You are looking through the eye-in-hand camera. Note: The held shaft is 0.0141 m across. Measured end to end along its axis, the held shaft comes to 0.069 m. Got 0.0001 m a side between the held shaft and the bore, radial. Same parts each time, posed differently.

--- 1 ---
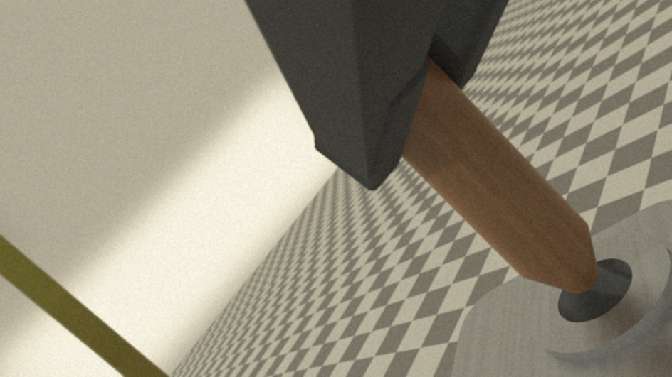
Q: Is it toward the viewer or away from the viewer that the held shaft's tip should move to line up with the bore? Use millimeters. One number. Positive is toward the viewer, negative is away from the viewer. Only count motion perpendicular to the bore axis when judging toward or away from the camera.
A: 0.1
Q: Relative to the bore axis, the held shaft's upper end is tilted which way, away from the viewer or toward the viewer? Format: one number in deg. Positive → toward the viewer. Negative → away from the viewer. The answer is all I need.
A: 2
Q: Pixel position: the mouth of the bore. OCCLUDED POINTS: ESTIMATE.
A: (593,289)
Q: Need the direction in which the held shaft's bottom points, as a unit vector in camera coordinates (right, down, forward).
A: [0.71, 0.68, 0.15]

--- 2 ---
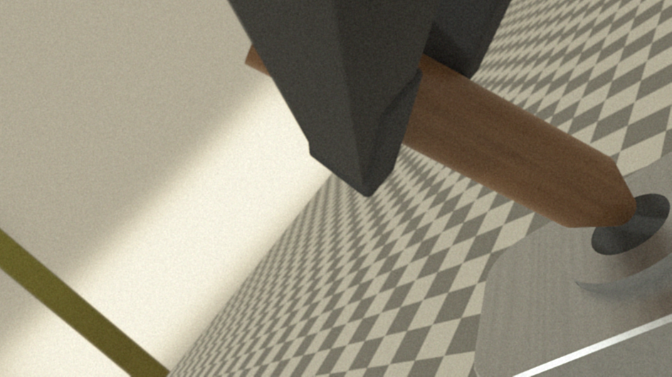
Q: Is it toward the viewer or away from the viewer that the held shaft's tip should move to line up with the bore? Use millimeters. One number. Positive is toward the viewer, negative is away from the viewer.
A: 2.8
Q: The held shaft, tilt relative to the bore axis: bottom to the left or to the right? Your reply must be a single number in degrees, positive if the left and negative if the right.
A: -15
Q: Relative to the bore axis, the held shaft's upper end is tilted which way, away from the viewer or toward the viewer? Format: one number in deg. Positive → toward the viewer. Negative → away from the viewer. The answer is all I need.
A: 11
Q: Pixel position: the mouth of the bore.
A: (628,223)
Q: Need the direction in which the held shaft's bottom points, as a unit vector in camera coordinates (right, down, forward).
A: [0.89, 0.42, 0.19]

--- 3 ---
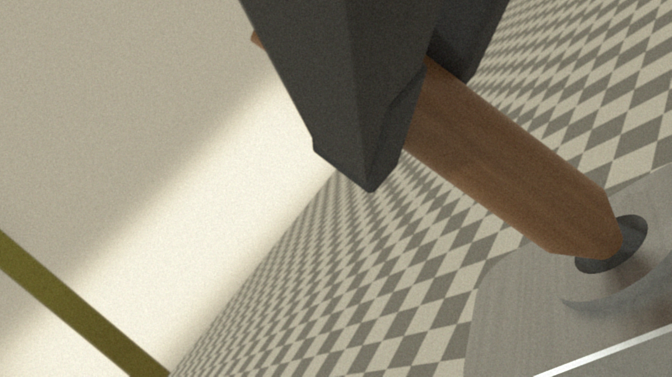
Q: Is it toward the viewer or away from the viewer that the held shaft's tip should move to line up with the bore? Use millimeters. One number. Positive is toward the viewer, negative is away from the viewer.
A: -3.2
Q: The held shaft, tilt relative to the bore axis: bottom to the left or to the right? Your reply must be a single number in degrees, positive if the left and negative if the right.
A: -8
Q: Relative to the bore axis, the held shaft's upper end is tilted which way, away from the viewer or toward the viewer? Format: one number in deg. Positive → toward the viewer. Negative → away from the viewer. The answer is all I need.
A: 5
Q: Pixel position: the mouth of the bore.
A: (609,243)
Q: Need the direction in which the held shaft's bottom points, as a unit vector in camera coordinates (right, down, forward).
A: [0.82, 0.55, 0.16]

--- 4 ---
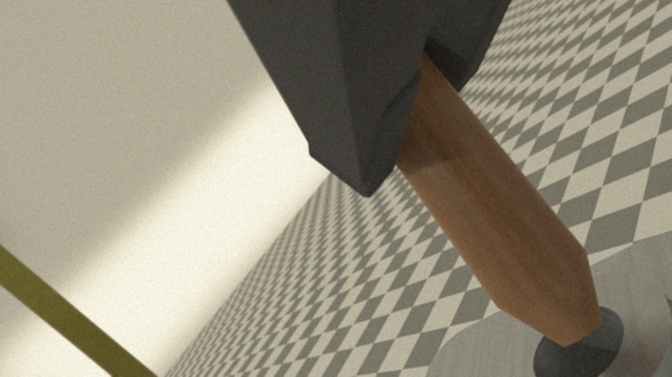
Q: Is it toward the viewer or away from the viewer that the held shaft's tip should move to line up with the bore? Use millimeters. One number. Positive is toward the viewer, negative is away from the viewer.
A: -3.8
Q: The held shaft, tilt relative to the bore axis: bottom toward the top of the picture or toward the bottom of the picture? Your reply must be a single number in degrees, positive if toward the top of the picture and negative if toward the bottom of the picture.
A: -10
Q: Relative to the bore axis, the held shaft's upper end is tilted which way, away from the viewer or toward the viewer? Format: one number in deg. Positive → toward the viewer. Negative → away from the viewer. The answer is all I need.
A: -29
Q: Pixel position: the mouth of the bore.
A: (575,346)
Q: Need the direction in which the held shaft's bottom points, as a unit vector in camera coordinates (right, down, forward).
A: [0.51, 0.79, -0.35]

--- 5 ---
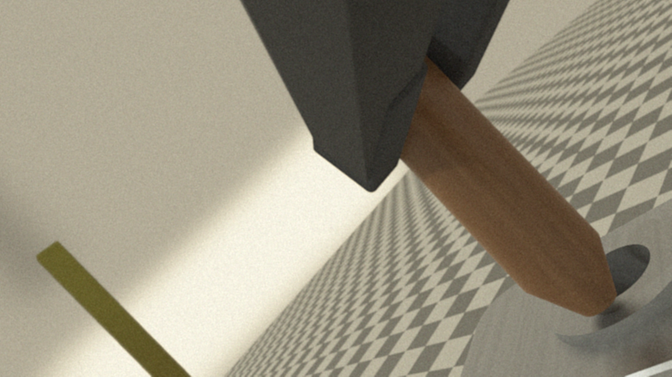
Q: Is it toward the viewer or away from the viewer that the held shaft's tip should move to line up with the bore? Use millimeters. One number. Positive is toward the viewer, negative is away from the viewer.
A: -8.0
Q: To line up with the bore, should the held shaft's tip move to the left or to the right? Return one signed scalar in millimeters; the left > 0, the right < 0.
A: -4.2
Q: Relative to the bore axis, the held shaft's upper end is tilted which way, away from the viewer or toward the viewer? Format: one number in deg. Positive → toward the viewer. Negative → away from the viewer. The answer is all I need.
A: -6
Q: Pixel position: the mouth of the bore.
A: (609,274)
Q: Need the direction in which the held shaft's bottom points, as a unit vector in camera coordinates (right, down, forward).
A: [0.67, 0.74, -0.10]
